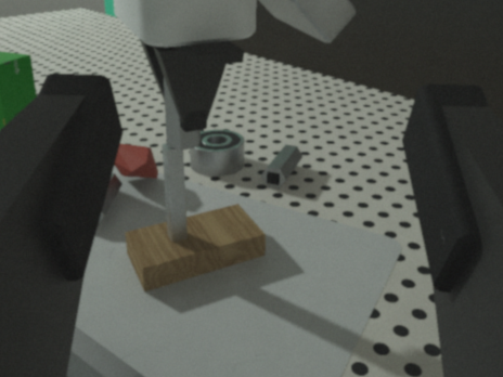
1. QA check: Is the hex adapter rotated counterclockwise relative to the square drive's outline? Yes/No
Yes
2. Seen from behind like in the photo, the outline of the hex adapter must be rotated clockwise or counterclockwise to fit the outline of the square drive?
clockwise
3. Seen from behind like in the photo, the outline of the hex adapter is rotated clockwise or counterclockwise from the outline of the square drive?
counterclockwise
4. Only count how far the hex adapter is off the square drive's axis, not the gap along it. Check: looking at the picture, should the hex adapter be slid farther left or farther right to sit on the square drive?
Farther left
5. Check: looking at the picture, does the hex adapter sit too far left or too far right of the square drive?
Too far right
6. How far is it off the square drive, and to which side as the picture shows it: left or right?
6.3 mm to the right
